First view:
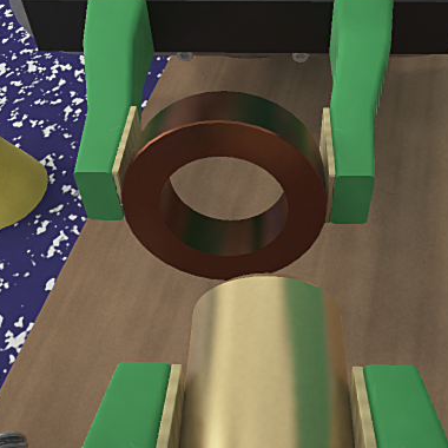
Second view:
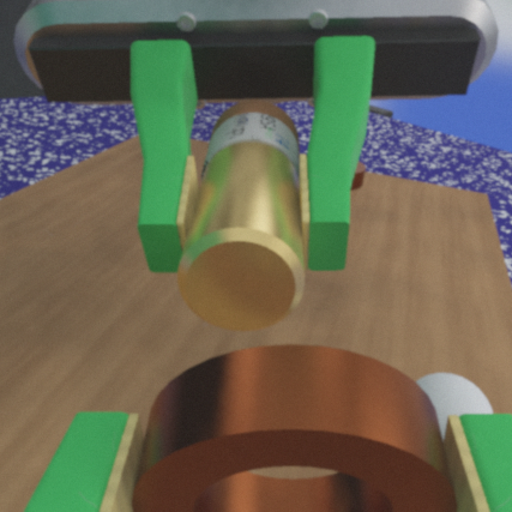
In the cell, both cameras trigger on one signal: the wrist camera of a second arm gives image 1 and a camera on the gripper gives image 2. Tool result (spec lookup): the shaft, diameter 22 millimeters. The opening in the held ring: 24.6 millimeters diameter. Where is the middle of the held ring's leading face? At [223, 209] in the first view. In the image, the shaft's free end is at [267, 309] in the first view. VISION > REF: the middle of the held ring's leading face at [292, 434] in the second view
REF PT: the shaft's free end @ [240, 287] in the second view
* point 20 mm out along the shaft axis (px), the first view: [267, 208]
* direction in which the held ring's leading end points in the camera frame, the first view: [-0.03, 0.56, -0.83]
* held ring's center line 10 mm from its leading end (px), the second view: [292, 509]
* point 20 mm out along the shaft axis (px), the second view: [231, 373]
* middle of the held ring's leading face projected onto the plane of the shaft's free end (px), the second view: [289, 316]
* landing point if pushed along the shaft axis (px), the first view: [214, 330]

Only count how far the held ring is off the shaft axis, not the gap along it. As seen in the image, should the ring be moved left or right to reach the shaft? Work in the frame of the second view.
Left

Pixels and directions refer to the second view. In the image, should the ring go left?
Yes

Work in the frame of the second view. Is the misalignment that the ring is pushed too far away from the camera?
Yes

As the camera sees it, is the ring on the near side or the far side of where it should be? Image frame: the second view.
the far side

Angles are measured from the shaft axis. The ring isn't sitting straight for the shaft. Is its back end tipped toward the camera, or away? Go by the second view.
Away
